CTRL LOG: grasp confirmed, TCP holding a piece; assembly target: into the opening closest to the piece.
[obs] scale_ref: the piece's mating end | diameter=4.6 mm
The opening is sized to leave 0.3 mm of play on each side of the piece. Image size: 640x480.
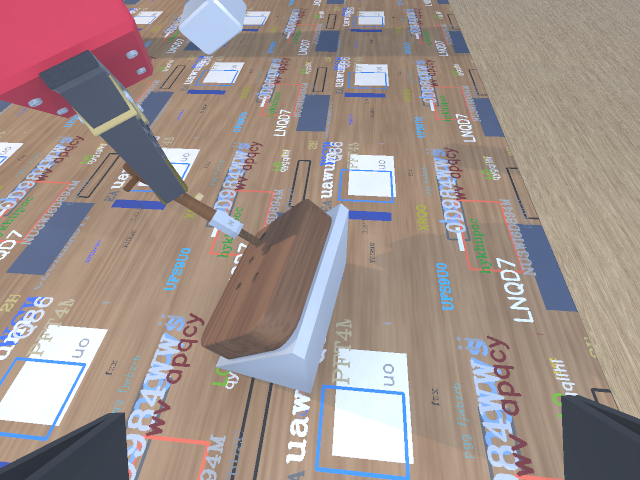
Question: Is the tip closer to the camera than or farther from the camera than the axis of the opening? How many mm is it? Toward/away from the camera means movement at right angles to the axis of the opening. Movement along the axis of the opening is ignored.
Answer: Unclear from this view: probably between 1.0 mm closer and 9.0 mm farther. I'd look again from closer, or from another side.
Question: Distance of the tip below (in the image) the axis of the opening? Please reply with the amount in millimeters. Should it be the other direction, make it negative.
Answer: 5.0
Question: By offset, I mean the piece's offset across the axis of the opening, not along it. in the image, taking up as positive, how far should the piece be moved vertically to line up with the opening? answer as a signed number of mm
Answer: +5.0 mm
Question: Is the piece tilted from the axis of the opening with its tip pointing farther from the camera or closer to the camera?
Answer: closer
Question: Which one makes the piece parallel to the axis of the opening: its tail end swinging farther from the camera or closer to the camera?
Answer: closer
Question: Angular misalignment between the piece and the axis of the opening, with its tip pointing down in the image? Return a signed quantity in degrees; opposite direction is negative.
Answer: -4
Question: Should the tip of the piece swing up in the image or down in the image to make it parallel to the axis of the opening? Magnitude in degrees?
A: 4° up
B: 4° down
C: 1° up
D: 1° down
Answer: B
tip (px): x=257, y=242
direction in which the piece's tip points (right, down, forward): [0.79, 0.51, 0.34]
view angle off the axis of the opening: 76°
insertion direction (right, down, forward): [0.74, 0.56, 0.39]
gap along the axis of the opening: 0.3 mm
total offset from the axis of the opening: 5.0 mm
